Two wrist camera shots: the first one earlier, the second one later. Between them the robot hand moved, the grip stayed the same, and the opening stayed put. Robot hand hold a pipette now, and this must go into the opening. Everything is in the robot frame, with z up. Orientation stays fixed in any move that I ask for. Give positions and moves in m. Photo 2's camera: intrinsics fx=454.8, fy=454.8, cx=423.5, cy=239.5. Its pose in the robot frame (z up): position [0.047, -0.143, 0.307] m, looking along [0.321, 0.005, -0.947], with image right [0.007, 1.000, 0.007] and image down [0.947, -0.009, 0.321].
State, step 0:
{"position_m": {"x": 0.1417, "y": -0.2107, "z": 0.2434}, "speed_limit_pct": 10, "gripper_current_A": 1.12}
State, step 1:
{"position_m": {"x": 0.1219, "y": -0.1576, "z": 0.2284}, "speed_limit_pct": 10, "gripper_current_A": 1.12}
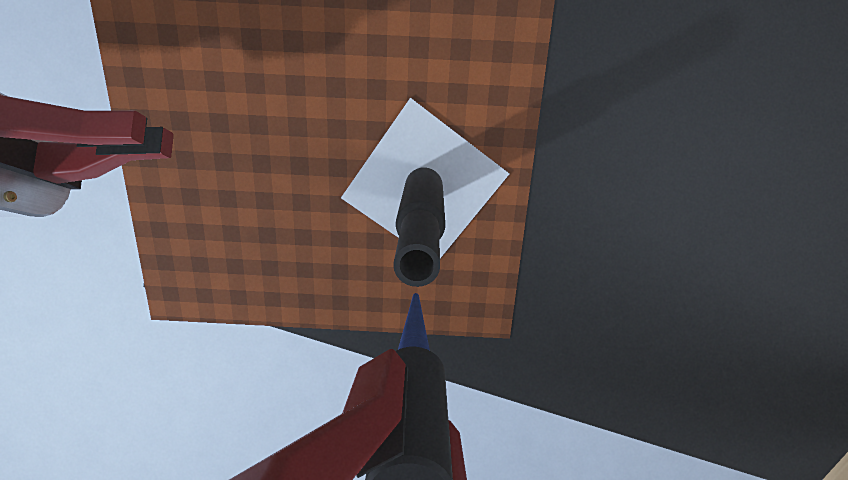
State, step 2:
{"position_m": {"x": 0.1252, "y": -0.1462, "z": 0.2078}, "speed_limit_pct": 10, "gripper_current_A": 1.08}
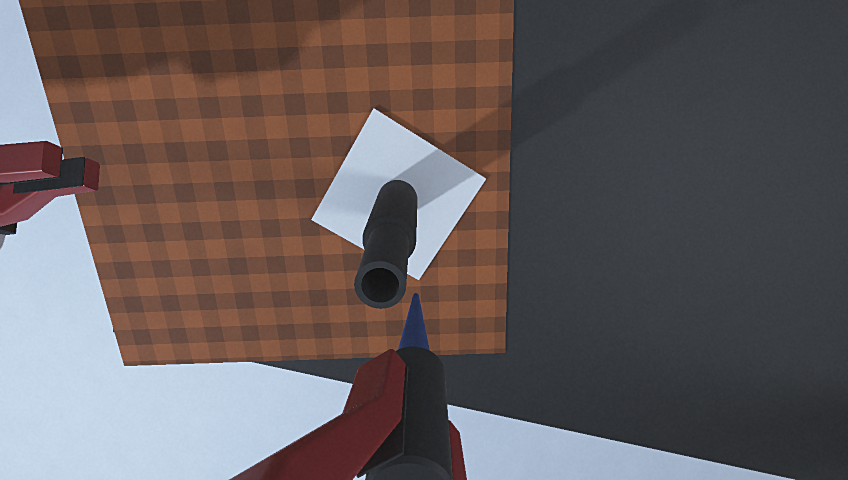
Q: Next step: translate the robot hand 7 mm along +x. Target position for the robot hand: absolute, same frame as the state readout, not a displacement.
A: {"x": 0.1322, "y": -0.1462, "z": 0.2078}
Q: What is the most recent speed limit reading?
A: 10%
